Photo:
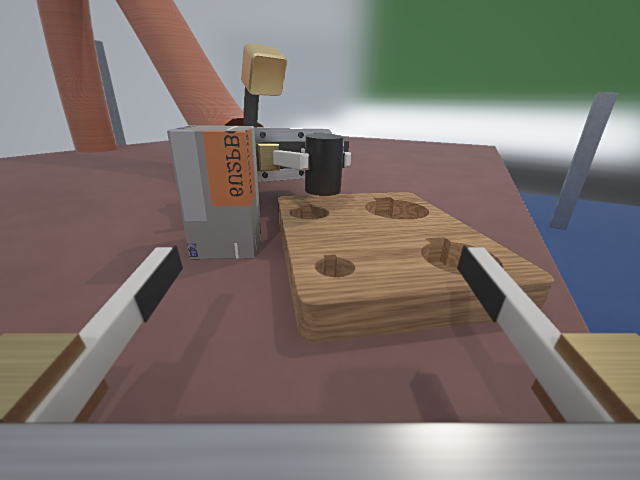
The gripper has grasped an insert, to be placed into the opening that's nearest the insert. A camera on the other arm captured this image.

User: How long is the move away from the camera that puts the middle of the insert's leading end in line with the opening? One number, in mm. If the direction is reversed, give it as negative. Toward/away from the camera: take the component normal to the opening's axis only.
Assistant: -1.2
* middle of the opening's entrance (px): (309, 212)
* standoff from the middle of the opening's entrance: 15.8 mm
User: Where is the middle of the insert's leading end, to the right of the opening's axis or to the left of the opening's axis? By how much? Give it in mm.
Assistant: right, 9.3 mm
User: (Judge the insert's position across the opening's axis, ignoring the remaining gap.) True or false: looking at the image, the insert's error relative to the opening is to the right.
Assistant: True
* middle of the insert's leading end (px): (322, 190)
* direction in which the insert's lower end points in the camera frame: [-0.03, 0.89, 0.45]
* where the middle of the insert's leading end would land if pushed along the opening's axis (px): (322, 211)
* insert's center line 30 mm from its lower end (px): (324, 145)
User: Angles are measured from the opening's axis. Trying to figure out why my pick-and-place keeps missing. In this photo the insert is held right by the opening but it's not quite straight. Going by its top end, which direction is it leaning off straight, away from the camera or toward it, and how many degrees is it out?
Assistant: Toward the camera, 2°
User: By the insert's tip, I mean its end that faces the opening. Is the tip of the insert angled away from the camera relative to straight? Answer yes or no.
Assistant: yes
